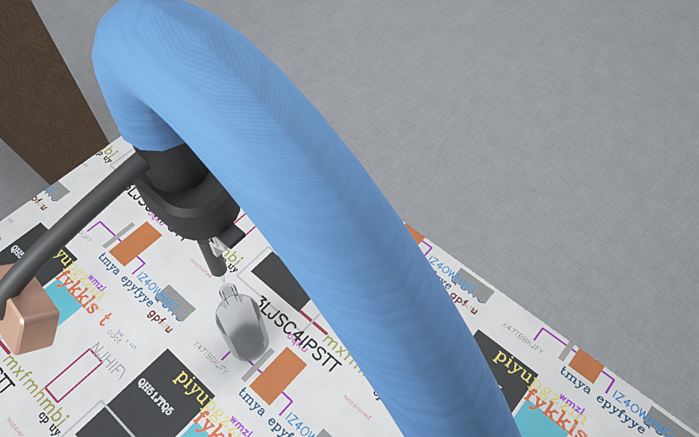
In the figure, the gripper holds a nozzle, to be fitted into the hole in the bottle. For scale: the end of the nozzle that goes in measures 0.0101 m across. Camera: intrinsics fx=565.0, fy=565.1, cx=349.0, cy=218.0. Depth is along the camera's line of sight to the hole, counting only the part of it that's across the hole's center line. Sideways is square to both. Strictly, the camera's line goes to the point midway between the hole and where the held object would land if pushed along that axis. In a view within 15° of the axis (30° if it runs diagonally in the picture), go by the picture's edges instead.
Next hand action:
It's lined up and straight, so guide it straight in.

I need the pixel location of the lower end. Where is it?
[224, 281]

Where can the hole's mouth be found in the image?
[227, 290]

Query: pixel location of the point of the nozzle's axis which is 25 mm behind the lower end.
[219, 270]

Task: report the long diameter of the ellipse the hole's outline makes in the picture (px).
11 px

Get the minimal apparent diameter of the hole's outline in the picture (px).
10 px

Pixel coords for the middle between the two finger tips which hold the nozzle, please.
[211, 246]

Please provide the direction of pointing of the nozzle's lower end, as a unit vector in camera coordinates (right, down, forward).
[-0.01, 0.53, 0.85]

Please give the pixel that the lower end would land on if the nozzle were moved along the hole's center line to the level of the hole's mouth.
[227, 291]
